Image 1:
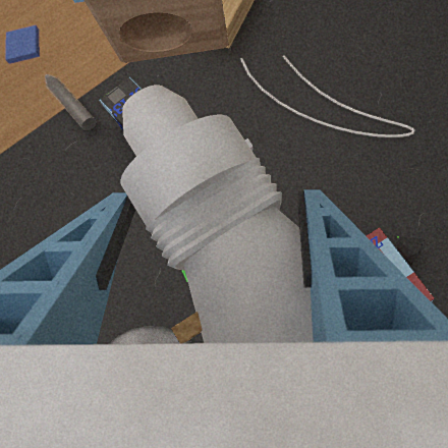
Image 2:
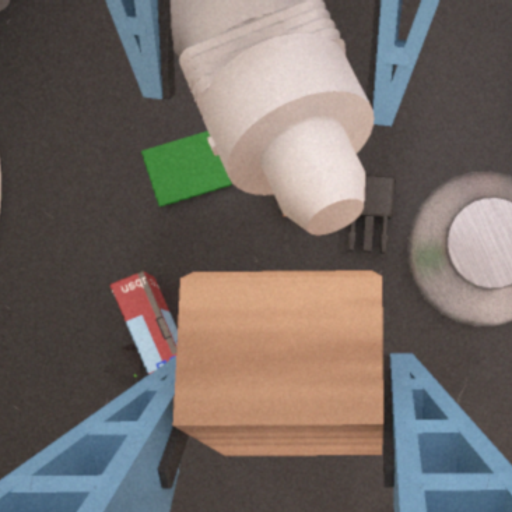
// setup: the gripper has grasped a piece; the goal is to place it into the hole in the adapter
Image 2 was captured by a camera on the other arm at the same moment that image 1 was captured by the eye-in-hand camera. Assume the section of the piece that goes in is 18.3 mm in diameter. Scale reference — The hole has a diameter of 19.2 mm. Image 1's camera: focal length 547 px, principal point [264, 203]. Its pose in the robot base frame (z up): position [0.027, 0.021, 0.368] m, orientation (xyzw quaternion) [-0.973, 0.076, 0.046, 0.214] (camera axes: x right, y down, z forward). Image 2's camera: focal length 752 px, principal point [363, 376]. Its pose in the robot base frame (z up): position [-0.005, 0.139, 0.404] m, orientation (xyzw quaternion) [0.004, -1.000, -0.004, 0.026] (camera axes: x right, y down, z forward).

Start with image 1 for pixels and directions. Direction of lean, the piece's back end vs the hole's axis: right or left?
Right
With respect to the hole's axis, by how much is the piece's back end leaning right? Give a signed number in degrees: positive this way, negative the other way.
23.7
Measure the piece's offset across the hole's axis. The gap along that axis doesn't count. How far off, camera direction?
1.4 mm too close to the camera.
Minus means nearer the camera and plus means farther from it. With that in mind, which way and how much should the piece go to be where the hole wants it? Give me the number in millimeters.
+1.4 mm
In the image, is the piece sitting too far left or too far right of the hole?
Left
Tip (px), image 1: [144, 100]
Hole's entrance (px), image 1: [156, 33]
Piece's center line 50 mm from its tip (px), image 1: [247, 263]
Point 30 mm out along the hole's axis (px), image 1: [169, 137]
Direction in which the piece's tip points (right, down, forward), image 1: [-0.54, -0.83, 0.16]
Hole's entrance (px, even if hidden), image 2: [310, 315]
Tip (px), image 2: [335, 217]
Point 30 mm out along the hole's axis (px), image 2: [312, 175]
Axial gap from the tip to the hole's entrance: 19.6 mm
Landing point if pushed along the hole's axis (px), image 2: [335, 311]
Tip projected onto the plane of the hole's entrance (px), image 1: [136, 32]
